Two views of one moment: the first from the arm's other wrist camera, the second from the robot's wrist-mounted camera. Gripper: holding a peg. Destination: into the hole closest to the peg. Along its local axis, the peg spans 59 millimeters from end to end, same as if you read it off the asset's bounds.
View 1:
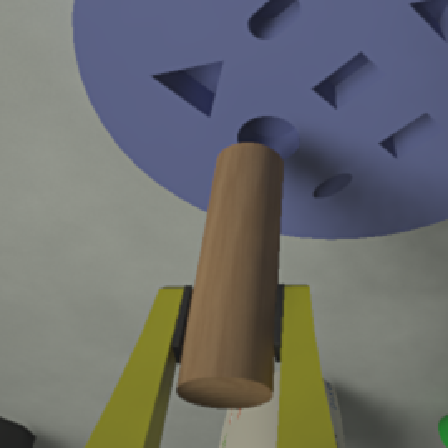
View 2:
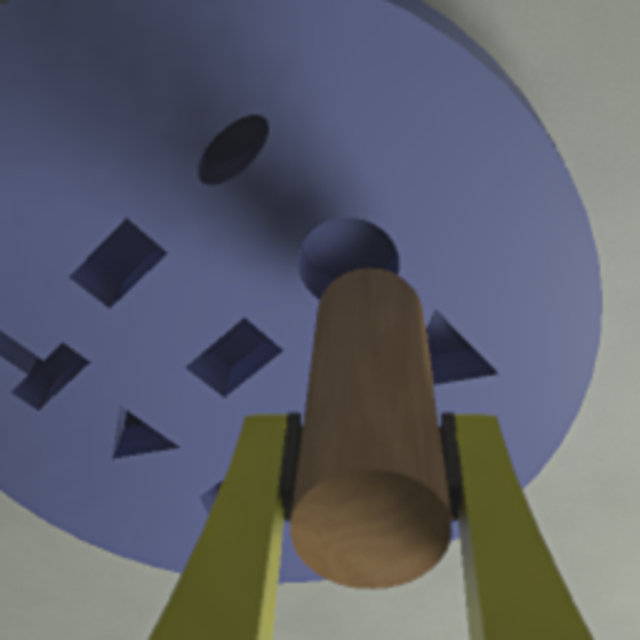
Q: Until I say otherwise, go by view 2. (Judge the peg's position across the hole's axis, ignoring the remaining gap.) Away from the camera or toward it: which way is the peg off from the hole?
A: away
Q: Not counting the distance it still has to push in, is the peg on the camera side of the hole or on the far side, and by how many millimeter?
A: On the far side, 3 mm.
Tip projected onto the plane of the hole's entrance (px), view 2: (370, 281)
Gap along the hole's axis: 14 mm
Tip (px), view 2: (370, 318)
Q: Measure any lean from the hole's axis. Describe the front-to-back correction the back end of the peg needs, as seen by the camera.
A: Leaning away from the camera
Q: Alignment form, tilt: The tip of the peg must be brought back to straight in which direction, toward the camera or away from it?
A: The tip must be brought back 5° toward the camera.
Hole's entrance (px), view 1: (268, 139)
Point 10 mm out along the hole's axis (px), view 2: (347, 290)
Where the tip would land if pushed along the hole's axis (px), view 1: (254, 131)
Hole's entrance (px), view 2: (348, 265)
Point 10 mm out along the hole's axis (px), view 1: (266, 162)
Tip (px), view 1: (250, 164)
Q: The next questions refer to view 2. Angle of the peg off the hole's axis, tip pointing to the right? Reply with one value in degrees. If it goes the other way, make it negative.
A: 0
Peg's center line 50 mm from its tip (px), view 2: (371, 486)
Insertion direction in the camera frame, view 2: [0.00, -0.64, 0.77]
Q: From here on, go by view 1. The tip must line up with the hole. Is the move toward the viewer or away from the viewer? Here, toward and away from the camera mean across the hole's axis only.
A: Away
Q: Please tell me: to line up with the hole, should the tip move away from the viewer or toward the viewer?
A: Away
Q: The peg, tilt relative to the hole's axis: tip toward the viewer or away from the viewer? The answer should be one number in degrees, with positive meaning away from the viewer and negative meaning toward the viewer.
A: -5
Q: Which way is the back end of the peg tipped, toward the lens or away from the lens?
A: Away from the lens
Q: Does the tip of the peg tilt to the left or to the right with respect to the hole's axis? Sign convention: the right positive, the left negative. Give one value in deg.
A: -1
